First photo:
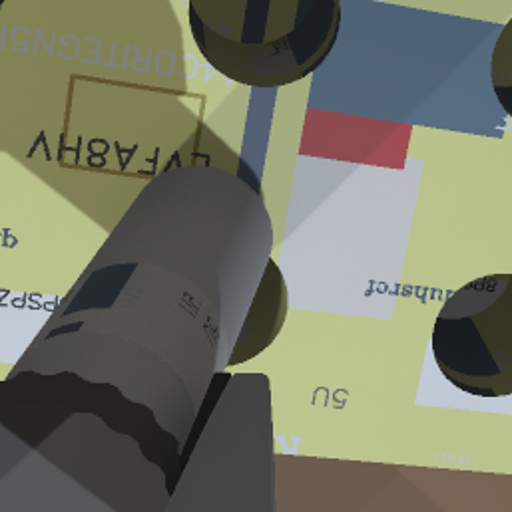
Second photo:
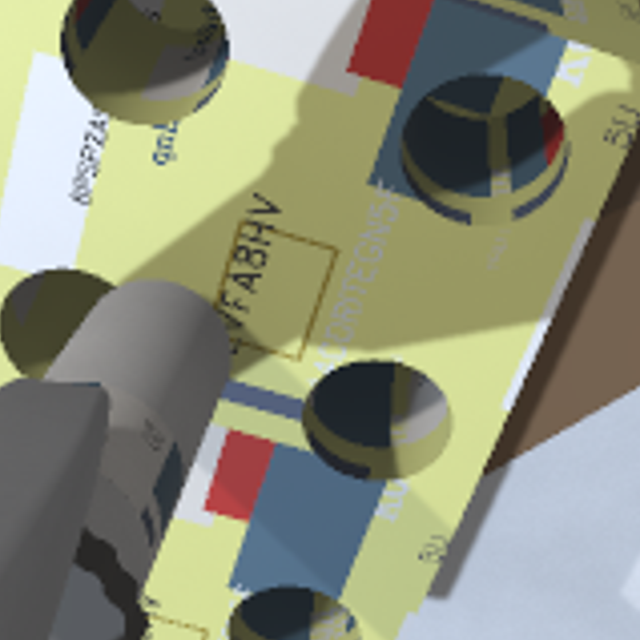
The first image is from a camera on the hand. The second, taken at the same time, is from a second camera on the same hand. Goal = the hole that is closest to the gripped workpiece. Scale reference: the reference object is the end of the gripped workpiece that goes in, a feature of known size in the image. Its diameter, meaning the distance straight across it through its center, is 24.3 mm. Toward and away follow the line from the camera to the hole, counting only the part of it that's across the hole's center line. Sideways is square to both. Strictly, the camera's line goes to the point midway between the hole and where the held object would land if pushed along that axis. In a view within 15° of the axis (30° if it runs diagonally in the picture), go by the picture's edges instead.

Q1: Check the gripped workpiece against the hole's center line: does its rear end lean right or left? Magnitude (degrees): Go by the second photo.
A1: Left, 6°

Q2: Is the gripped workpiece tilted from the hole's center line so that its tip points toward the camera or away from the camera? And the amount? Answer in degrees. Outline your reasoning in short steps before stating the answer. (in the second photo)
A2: If it were straight, the gripped workpiece would be seen about 35° from end-on
It's seen about 24° from end-on
Its rear end leans 35 - 24 = 11° toward the camera, so its tip points away from the camera
Final answer: Away, 11°

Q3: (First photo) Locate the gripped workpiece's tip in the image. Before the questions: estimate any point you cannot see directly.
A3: (202, 231)

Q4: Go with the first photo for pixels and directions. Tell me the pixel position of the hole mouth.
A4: (216, 302)

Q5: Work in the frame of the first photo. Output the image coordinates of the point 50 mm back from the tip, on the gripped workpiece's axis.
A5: (129, 363)

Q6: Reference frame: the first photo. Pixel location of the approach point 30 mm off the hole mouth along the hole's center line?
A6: (223, 372)

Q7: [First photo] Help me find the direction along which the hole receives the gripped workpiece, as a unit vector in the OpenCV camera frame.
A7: [-0.22, -0.31, 0.93]

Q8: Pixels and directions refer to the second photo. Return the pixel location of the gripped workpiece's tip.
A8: (157, 350)

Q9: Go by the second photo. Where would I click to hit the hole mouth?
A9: (71, 335)

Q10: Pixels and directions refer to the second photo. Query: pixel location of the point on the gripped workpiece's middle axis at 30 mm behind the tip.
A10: (115, 426)

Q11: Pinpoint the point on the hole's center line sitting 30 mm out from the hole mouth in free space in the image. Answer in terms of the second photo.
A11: (28, 446)

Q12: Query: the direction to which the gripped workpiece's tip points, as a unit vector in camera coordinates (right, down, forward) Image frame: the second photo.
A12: [0.00, -0.35, 0.94]

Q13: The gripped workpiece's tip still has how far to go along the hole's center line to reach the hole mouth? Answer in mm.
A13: 4.2 mm

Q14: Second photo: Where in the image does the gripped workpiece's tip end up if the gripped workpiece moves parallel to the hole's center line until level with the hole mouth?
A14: (161, 335)

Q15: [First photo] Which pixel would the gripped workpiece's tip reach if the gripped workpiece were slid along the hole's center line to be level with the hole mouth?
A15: (201, 223)
